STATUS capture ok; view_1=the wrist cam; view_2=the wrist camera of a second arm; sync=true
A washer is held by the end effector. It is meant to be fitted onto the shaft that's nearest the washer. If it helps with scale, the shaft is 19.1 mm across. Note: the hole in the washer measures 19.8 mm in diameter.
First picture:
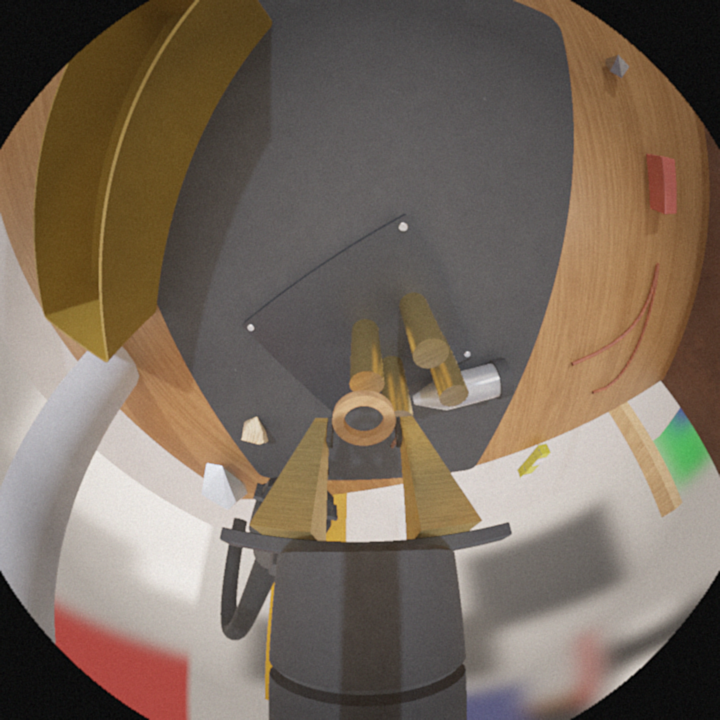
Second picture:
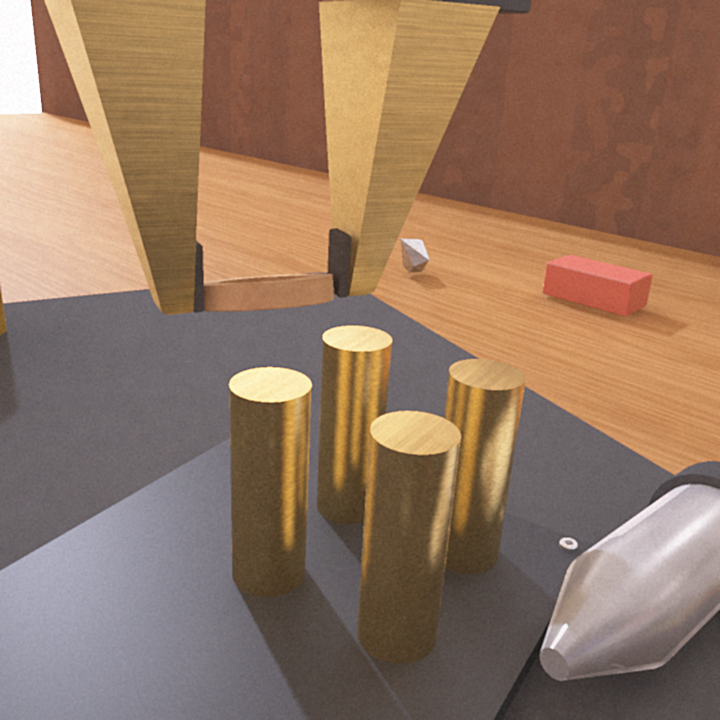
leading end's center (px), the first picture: [363, 415]
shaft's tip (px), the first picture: [367, 384]
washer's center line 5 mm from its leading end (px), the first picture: [364, 422]
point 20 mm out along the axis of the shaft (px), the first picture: [368, 412]
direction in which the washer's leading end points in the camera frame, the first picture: [0.00, -0.41, 0.91]
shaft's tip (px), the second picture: [270, 383]
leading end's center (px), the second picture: [265, 303]
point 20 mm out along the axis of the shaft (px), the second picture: [271, 302]
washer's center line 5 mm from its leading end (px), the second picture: [263, 281]
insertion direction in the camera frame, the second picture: [-0.05, 0.92, 0.39]
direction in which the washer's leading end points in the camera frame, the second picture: [0.06, 0.98, 0.16]
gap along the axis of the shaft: 20.6 mm
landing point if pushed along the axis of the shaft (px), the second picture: [265, 388]
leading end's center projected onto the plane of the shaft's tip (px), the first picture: [363, 386]
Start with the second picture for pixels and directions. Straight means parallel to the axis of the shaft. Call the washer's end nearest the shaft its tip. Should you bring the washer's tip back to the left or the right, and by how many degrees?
The left, 5°
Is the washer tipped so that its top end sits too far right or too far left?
left
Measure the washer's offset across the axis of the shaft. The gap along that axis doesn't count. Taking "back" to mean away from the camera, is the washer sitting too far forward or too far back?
too far forward
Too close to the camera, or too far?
Too close.
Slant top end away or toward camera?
toward
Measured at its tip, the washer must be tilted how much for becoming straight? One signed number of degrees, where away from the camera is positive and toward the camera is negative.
+14°
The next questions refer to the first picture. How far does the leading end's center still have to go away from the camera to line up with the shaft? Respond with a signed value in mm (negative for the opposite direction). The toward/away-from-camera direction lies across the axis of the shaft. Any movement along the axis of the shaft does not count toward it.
-1.8
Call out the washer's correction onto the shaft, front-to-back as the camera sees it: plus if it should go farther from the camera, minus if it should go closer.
-1.8 mm
